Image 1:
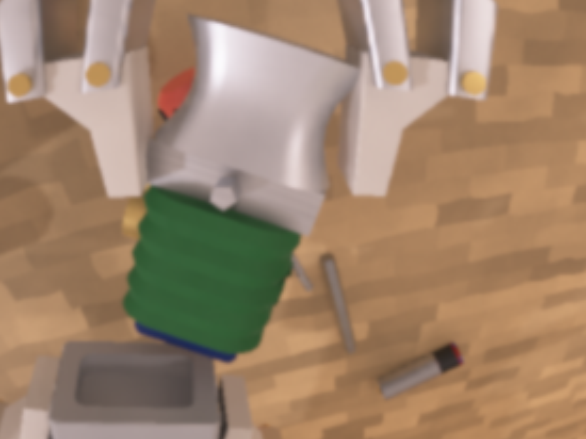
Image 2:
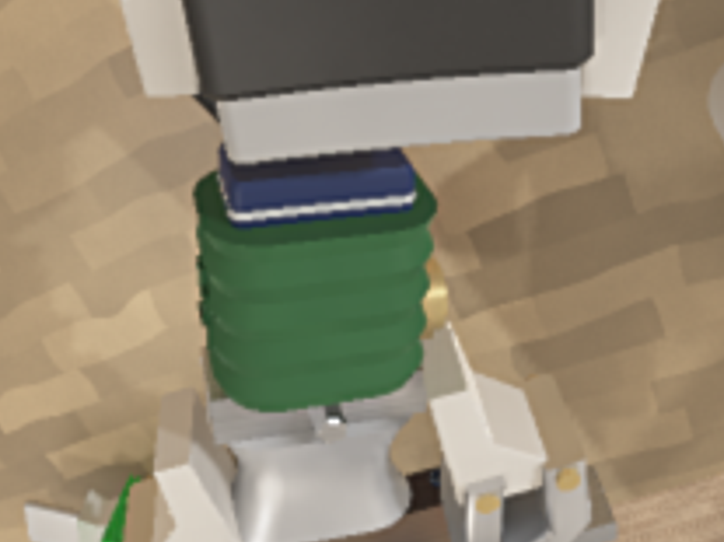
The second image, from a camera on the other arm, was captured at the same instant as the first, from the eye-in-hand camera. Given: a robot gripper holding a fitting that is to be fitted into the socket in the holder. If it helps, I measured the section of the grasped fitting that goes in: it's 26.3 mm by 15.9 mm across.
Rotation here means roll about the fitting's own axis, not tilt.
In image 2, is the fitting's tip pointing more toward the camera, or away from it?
Toward

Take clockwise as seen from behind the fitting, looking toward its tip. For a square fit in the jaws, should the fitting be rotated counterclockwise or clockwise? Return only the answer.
Counterclockwise

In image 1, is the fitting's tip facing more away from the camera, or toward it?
Away
